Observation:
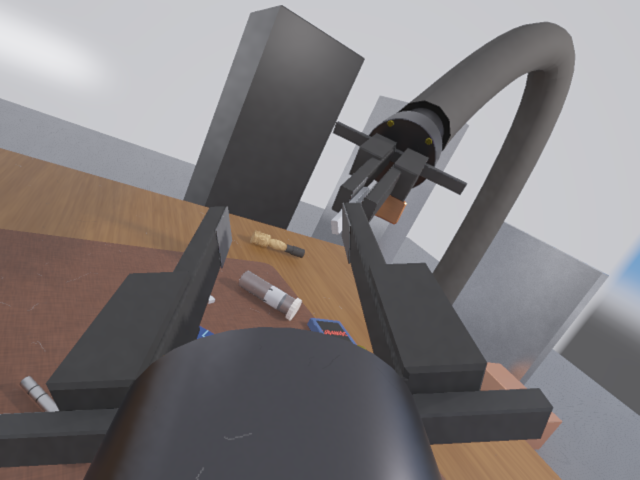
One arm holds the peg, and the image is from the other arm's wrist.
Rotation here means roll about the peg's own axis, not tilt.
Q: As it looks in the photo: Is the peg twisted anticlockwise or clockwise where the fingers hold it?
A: anticlockwise

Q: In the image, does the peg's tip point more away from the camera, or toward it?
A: toward

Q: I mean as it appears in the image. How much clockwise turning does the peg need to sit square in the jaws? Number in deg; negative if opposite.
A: 26
